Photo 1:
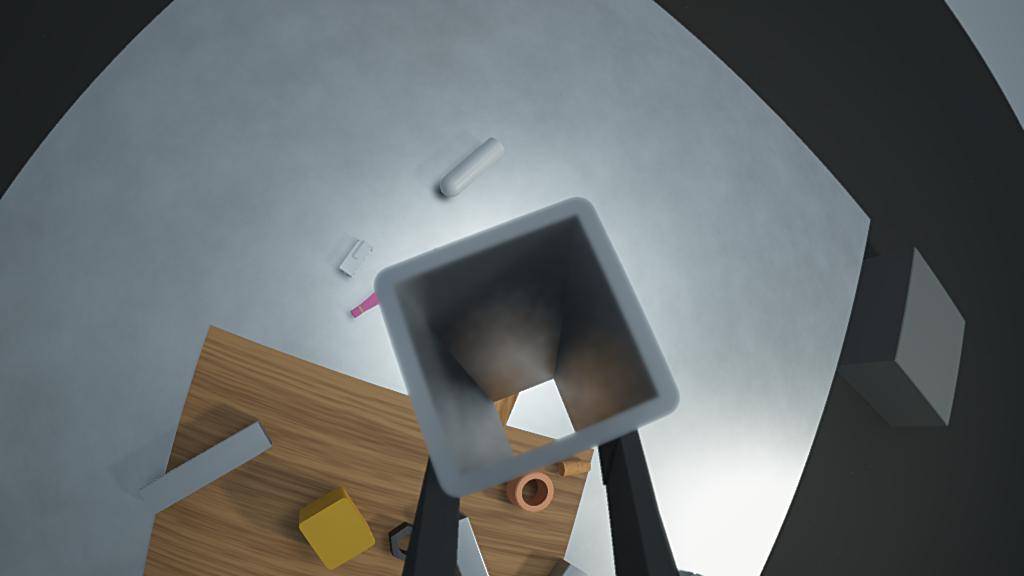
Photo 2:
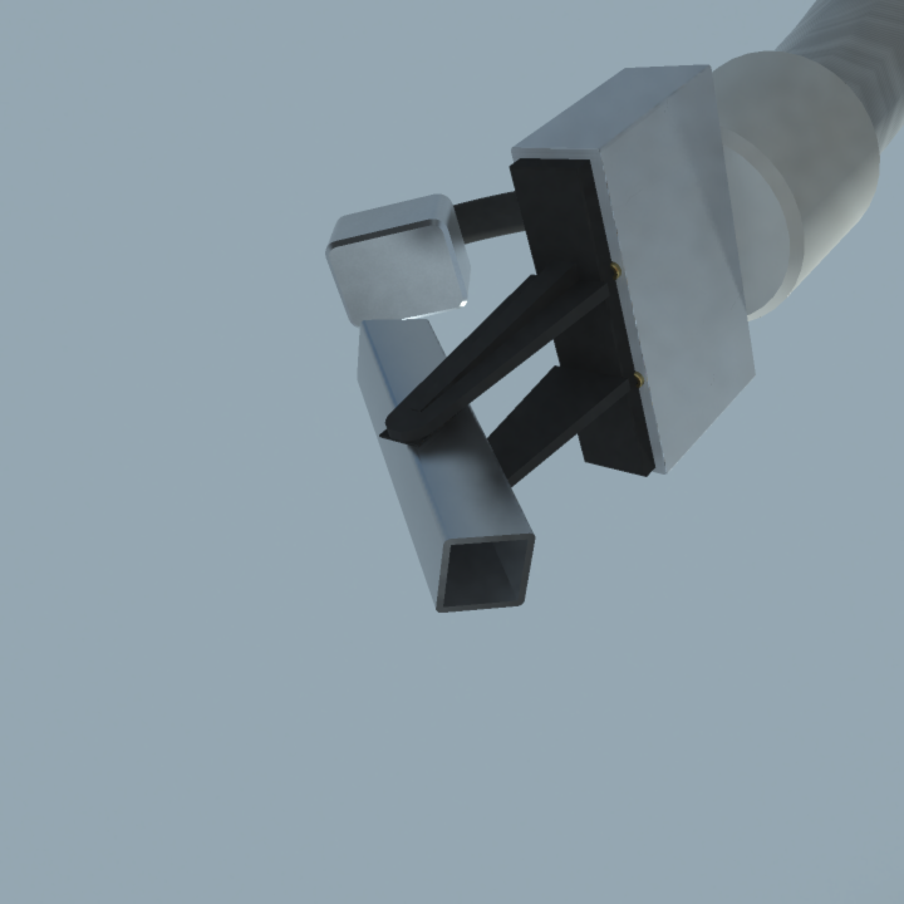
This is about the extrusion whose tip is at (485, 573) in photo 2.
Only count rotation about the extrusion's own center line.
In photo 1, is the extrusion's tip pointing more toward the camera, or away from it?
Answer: Away
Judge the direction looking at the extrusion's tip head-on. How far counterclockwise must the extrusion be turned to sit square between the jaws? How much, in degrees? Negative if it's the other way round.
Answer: 21
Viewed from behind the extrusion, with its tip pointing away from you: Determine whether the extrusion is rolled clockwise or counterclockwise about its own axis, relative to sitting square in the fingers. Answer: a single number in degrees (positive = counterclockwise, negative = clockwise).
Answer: 21
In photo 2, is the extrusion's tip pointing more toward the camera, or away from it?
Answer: Toward
